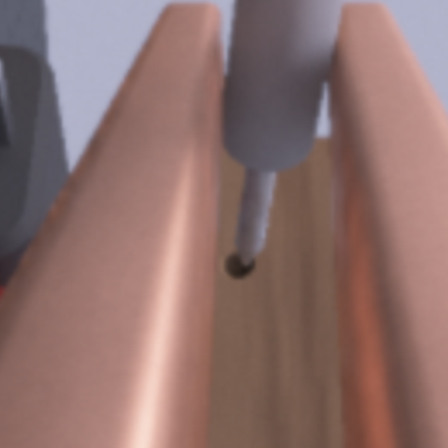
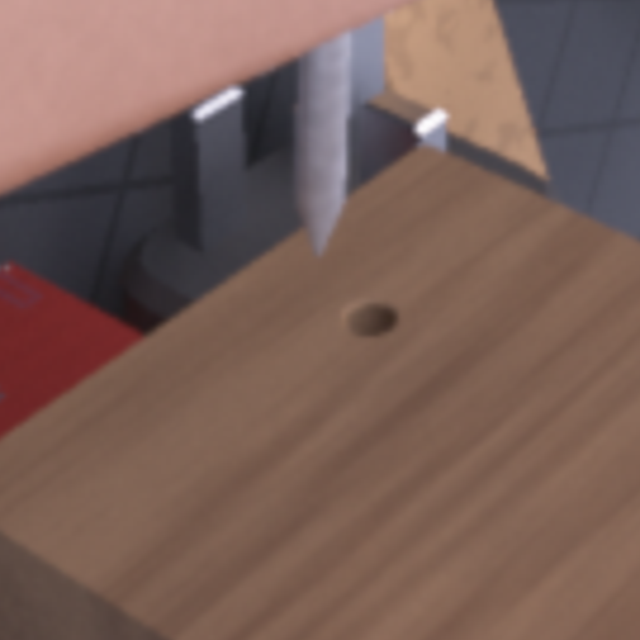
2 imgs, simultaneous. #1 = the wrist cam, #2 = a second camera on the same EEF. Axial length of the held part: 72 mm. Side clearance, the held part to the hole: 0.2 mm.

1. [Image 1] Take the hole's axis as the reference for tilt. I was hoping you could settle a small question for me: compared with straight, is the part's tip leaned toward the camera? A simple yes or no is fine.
No
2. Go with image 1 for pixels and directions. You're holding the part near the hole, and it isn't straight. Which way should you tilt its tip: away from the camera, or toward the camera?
toward
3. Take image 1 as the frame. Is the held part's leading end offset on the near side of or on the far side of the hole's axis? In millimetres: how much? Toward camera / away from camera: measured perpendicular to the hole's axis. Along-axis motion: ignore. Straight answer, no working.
6 mm to the near side
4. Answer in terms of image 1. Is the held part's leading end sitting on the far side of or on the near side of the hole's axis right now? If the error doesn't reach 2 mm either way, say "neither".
near side
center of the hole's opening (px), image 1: (237, 264)
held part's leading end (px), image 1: (245, 263)
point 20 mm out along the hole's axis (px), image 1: (234, 164)
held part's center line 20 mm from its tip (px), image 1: (261, 163)
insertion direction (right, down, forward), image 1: [0.00, 0.68, 0.73]
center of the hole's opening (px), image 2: (369, 317)
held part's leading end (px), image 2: (317, 253)
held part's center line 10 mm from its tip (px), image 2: (321, 136)
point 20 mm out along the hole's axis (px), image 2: (365, 79)
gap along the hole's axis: 10 mm
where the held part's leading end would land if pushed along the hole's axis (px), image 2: (321, 370)
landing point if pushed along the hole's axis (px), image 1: (246, 310)
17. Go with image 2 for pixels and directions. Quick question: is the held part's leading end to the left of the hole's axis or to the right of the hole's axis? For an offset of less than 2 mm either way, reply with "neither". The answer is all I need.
left
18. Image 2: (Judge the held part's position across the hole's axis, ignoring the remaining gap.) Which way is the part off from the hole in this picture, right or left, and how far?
Left, 3 mm
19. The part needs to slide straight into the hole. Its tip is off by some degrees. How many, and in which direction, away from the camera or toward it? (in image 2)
5 degrees, away from the camera.
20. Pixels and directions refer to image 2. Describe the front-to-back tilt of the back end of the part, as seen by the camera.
Leaning toward the camera
